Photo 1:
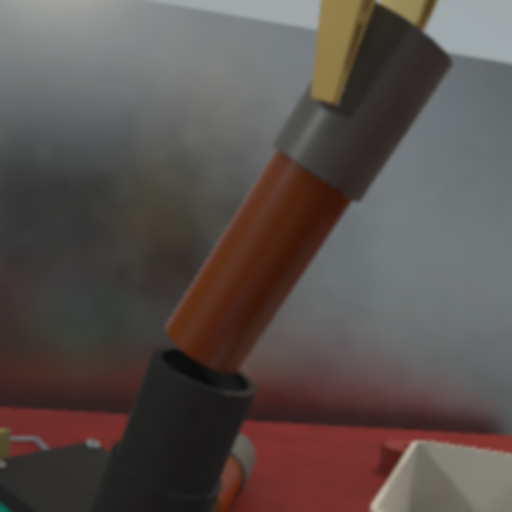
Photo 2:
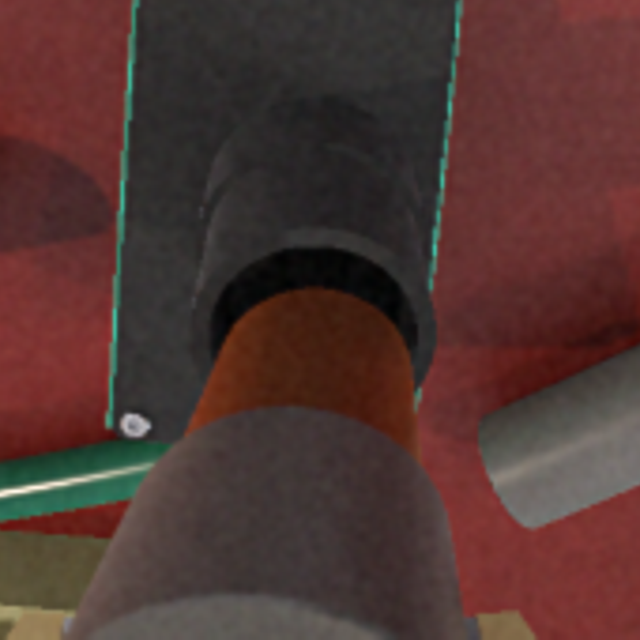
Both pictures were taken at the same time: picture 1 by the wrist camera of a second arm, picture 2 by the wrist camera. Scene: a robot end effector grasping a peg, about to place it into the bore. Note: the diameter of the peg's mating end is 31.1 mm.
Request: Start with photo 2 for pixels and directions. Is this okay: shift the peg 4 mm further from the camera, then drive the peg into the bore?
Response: Not yet. That move goes the wrong way. Tilt the peg's tail end 2° to the right and 11° further from the camera, pivoting on its tip. Shift the peg 4 mm nearer to the camera. Then slide it straight in.
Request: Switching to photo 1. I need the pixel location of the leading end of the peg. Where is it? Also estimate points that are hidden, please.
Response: (202, 348)
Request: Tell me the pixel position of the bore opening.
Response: (205, 369)
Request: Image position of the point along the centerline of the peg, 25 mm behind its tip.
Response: (238, 291)
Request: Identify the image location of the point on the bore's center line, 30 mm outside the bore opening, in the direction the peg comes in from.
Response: (235, 294)
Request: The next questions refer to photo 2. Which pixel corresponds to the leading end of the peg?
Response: (314, 378)
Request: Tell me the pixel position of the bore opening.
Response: (313, 338)
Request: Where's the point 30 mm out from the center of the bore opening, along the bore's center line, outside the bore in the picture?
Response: (313, 422)
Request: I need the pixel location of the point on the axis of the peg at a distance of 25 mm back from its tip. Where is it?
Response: (307, 424)
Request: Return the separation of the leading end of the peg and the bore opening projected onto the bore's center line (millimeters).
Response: 7
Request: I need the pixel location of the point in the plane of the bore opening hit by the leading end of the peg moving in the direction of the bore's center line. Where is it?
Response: (314, 360)
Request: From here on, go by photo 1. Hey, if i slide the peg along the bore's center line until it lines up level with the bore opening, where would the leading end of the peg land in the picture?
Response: (195, 364)
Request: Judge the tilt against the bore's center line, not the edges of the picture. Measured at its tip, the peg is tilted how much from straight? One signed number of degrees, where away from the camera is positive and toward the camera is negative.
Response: +3°
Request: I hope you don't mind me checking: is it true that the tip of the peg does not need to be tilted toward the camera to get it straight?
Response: No
